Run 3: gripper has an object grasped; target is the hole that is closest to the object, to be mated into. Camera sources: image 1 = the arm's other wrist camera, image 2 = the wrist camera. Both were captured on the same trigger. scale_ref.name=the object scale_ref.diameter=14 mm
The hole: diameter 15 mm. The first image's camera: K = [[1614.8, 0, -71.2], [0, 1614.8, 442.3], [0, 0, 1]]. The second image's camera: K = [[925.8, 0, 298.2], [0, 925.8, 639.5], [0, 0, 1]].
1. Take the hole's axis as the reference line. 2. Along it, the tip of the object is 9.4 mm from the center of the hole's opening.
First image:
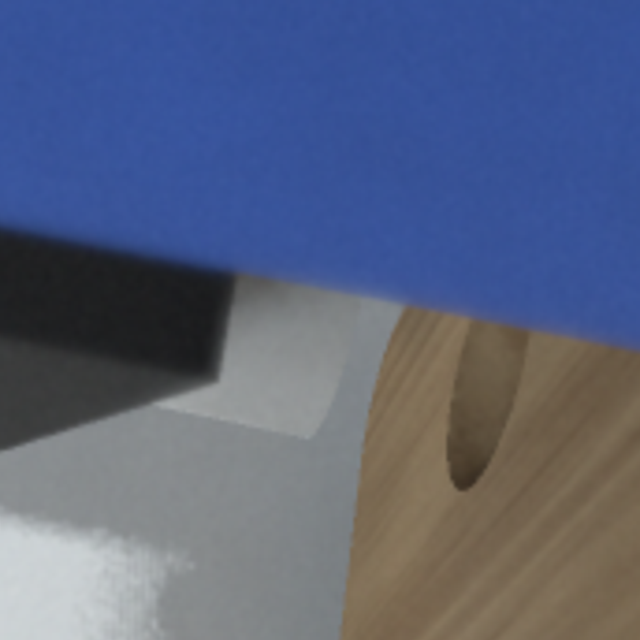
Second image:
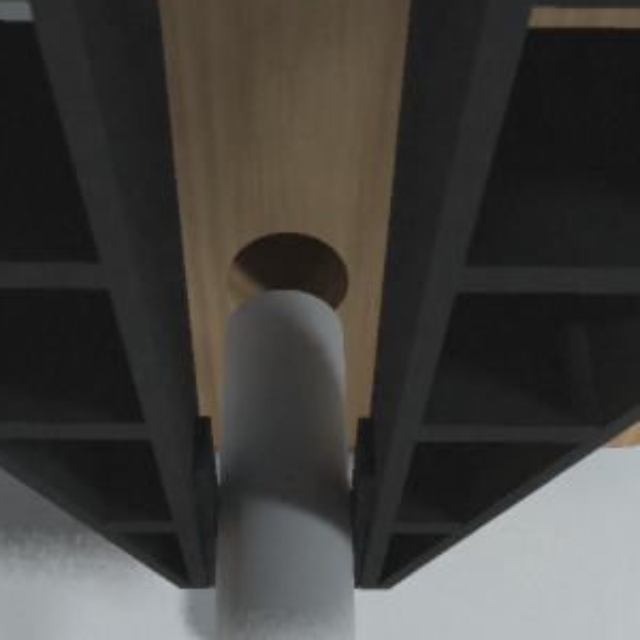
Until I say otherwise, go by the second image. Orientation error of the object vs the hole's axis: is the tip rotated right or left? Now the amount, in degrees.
0 degrees
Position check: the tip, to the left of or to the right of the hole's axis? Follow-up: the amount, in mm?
0 mm
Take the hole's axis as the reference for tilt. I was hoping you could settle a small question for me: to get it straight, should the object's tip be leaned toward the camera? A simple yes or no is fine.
Yes
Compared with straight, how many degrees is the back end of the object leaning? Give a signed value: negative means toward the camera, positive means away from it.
-2°
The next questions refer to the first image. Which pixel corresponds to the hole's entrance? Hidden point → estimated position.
(487, 367)
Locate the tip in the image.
(332, 323)
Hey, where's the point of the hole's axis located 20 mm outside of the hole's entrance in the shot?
(154, 299)
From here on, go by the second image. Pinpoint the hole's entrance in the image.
(287, 283)
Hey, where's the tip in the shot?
(283, 337)
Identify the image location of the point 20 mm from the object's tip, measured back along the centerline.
(284, 472)
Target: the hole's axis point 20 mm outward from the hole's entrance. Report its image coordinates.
(287, 411)
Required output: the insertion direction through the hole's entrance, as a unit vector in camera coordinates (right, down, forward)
[0.00, -0.90, 0.44]
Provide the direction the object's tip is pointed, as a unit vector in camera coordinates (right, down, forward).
[-0.01, -0.88, 0.47]
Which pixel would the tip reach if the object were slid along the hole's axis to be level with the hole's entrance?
(284, 279)
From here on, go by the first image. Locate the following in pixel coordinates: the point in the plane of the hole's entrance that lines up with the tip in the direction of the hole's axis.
(491, 355)
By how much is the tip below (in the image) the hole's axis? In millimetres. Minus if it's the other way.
-1
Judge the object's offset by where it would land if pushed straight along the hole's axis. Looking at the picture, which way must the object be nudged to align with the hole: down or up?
Down
